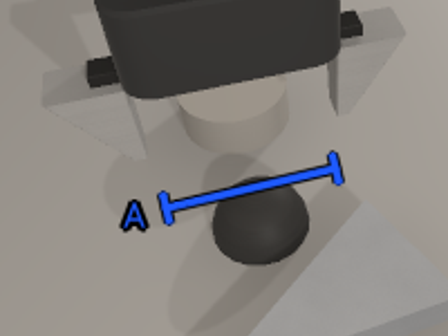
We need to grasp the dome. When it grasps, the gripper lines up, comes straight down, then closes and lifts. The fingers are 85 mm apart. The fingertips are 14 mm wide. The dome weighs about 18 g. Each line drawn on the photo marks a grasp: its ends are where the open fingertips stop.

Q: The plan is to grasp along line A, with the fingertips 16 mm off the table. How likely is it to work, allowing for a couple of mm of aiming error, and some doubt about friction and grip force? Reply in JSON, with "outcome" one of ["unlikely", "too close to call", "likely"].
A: {"outcome": "unlikely"}
